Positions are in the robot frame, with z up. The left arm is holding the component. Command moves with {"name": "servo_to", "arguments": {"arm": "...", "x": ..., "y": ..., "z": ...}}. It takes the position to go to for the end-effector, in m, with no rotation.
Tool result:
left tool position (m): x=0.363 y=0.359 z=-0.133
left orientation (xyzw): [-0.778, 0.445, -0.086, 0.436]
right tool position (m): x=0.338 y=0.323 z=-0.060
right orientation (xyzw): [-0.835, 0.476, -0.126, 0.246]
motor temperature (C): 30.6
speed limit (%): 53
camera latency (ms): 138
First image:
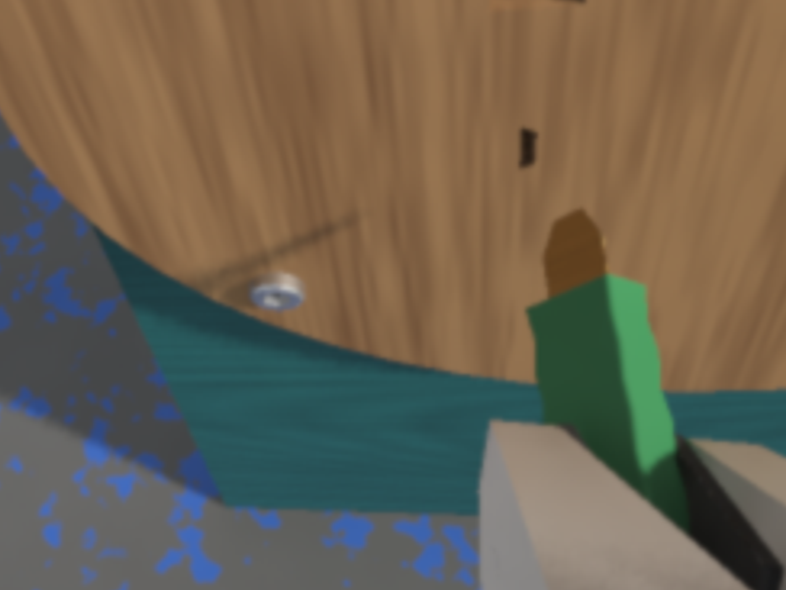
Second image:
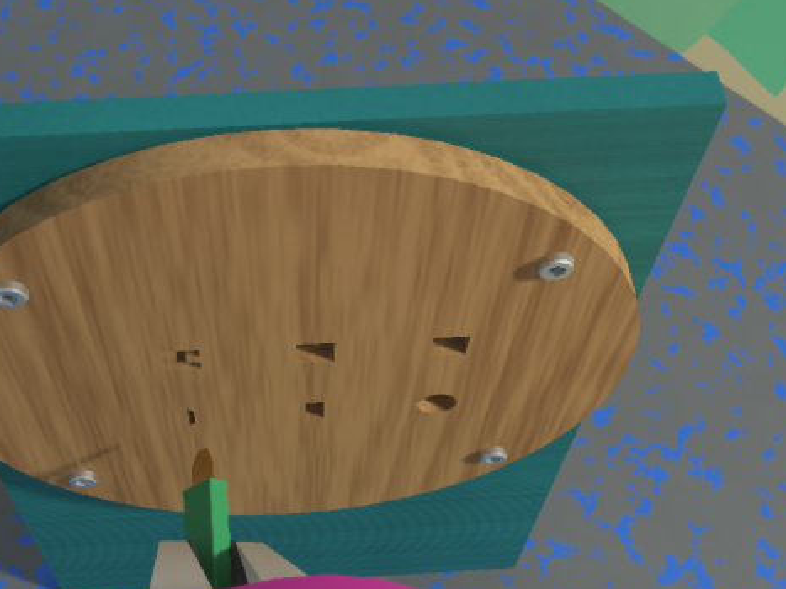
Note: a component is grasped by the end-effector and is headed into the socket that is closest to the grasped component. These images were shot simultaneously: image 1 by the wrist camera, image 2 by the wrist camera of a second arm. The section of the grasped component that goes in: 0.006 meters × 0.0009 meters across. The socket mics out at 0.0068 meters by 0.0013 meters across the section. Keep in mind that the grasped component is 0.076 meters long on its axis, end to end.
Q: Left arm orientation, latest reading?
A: [-0.778, 0.445, -0.086, 0.436]
